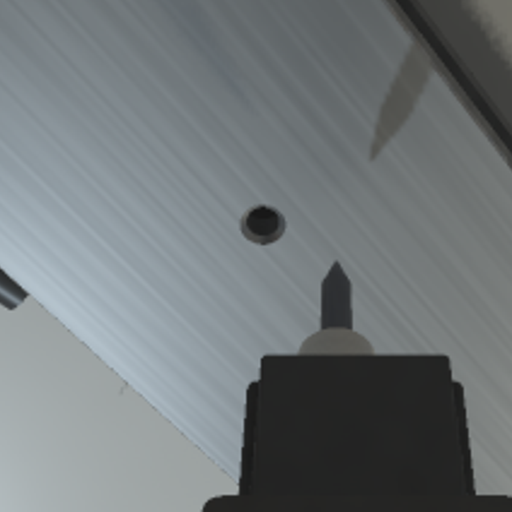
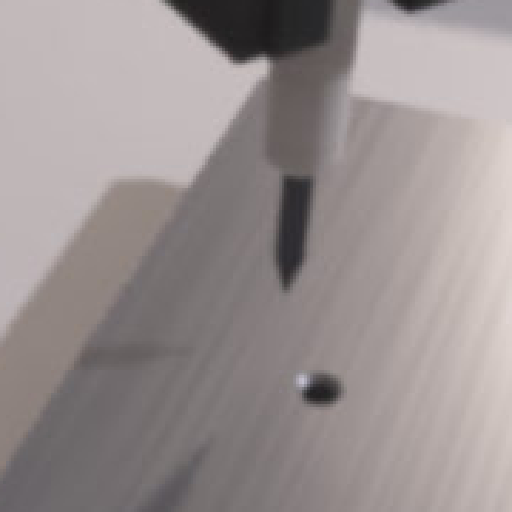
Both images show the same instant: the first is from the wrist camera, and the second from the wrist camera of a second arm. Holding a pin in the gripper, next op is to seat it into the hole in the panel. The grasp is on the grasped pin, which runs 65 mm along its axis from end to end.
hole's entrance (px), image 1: x=262, y=224
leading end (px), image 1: x=336, y=262
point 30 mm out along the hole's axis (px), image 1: x=262, y=355
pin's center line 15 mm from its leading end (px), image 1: x=336, y=328
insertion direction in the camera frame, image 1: [-0.04, -0.64, 0.77]
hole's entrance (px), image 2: x=318, y=388
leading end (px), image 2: x=285, y=291
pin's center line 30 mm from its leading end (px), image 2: x=308, y=89
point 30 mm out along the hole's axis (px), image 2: x=341, y=191
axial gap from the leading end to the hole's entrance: 8.8 mm
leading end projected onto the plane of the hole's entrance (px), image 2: x=280, y=344
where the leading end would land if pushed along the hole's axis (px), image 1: x=333, y=227
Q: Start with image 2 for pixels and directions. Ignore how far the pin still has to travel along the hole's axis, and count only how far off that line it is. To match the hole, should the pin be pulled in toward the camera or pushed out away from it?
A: Pulled in
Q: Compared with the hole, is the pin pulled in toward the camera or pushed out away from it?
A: Pushed out
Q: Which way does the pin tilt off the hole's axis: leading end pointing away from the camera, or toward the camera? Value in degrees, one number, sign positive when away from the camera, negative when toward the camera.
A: +2
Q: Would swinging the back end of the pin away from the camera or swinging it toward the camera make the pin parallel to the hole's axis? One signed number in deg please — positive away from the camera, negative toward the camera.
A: +2
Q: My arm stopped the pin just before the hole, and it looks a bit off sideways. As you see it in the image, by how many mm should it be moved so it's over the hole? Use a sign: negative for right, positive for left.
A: -5.3 mm
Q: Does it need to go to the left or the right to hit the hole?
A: right
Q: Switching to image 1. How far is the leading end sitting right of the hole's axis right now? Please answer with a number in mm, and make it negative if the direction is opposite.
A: +9.4
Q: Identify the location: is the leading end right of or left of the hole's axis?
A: right
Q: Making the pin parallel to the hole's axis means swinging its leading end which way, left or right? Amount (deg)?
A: left, 2°
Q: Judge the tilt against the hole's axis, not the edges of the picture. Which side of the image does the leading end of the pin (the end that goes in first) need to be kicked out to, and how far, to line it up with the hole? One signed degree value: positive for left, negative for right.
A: 2°
